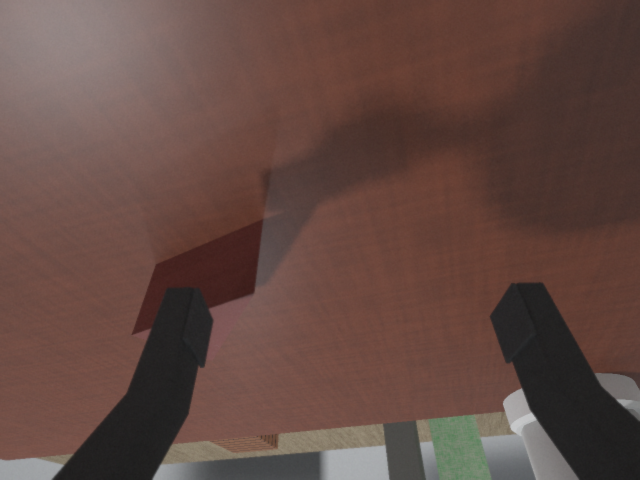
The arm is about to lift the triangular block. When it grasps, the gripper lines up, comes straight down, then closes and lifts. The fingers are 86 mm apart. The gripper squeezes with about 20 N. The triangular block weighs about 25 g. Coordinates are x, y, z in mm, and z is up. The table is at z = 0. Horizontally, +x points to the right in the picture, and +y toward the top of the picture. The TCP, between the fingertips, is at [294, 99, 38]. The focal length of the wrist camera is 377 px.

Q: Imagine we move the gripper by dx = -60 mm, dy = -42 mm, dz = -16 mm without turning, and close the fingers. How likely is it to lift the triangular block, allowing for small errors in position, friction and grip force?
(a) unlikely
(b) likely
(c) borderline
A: c

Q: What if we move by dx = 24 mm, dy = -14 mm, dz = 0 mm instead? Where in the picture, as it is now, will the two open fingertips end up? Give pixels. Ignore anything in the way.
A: [291, 326] and [557, 322]
